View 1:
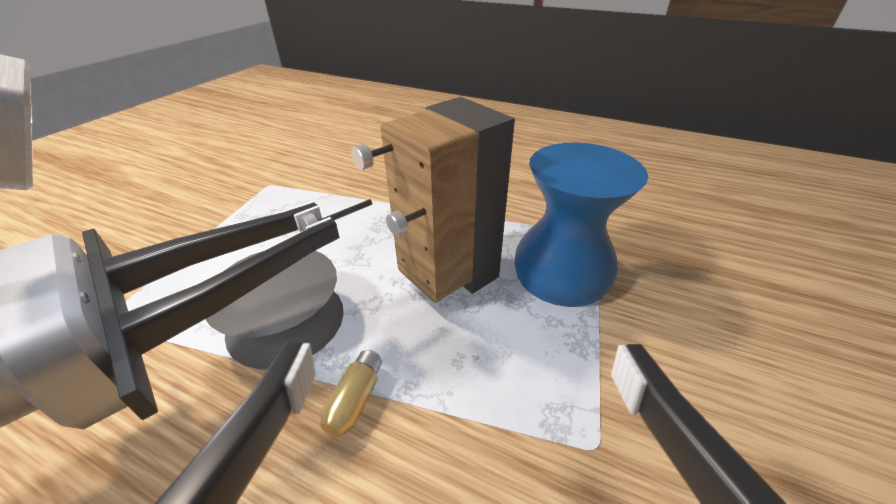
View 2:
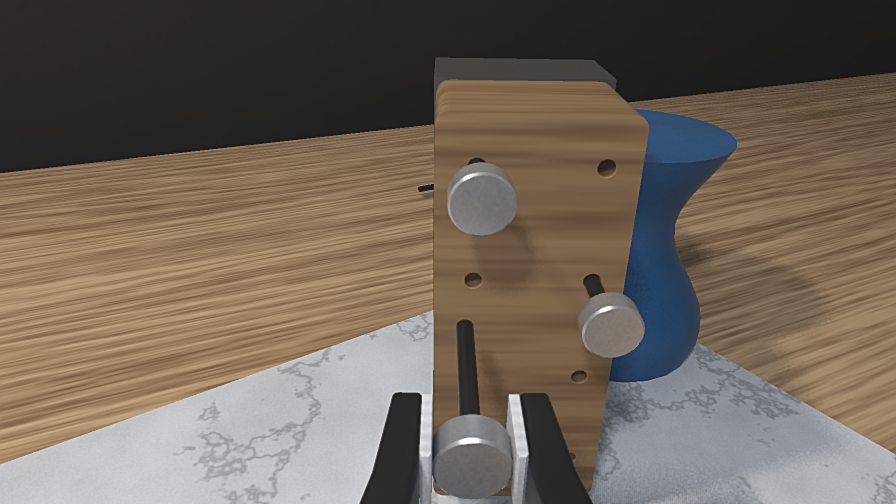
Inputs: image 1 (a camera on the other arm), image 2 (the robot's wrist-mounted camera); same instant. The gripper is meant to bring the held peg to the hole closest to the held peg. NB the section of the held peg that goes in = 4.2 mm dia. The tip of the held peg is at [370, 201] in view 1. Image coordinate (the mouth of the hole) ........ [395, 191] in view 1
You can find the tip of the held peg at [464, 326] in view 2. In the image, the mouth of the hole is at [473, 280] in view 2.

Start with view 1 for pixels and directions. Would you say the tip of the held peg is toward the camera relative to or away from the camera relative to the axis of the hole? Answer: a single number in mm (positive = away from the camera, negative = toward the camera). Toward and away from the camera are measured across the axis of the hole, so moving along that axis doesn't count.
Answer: +3.5
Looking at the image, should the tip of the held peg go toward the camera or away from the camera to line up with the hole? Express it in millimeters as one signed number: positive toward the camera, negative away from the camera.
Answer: +3.5
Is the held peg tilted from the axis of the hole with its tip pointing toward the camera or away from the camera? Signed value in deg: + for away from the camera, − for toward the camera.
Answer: 0
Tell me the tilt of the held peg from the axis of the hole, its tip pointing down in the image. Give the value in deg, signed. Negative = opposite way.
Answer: 0
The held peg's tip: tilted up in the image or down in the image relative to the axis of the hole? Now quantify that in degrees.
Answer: 0°
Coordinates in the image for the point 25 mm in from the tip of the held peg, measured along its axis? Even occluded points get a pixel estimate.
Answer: [336, 215]
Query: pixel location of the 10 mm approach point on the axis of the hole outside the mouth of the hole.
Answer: [383, 196]
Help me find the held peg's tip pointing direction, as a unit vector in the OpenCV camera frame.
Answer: [0.76, -0.42, 0.50]
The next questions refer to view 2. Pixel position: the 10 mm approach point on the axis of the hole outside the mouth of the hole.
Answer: [474, 300]
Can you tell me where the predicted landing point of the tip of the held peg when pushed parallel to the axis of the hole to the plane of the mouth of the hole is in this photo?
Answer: [462, 288]
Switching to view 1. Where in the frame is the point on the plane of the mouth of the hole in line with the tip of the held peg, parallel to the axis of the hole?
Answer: [394, 192]
